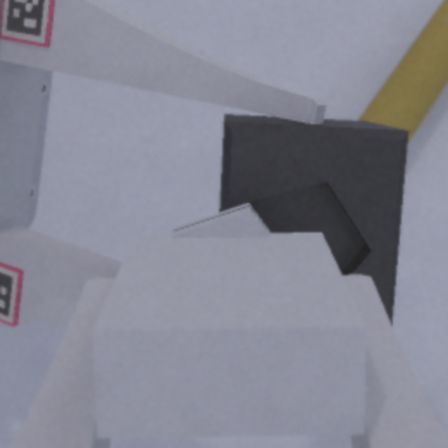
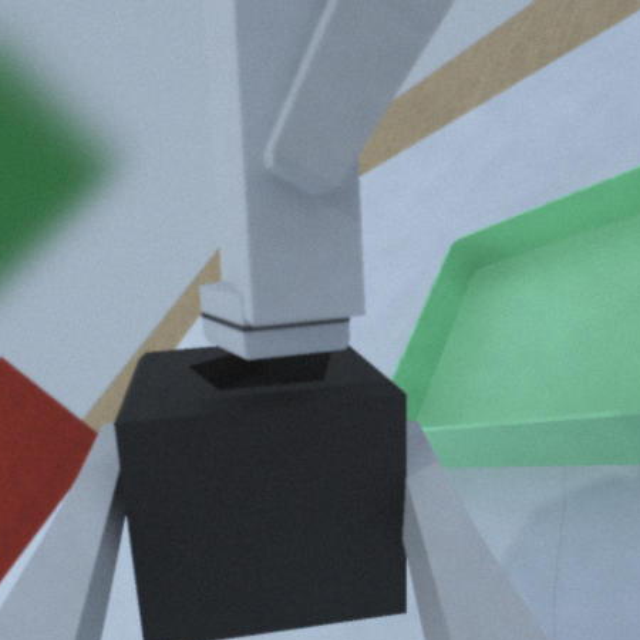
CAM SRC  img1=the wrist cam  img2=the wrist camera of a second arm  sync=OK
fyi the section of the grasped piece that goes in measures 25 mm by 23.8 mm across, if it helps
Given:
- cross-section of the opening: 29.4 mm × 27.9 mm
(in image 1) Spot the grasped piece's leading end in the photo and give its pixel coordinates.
(228, 263)
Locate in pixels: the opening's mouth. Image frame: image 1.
(300, 247)
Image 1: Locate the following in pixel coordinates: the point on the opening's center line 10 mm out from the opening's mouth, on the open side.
(306, 259)
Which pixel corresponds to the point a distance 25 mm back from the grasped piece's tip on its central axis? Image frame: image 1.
(229, 303)
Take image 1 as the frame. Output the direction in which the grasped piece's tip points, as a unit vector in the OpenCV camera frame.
[-0.01, -0.13, 0.99]
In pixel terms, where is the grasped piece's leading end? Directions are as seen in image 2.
(282, 339)
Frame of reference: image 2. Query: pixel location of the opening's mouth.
(263, 365)
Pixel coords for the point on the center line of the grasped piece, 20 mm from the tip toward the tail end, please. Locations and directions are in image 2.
(275, 213)
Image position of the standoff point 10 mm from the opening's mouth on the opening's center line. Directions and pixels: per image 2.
(260, 315)
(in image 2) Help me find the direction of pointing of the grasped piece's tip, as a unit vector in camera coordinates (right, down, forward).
[0.06, 0.97, 0.23]
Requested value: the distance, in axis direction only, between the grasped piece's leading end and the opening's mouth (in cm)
0.9
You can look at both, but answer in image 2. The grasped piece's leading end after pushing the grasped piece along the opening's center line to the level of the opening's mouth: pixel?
(285, 389)
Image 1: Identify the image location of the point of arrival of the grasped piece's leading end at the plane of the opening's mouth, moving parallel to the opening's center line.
(228, 252)
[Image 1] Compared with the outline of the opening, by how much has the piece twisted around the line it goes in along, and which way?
Anticlockwise, 4°.
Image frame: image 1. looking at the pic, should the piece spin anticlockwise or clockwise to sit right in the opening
clockwise
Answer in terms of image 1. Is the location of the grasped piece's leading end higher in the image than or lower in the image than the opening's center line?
lower
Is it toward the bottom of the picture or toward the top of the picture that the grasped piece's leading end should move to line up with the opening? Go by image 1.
up
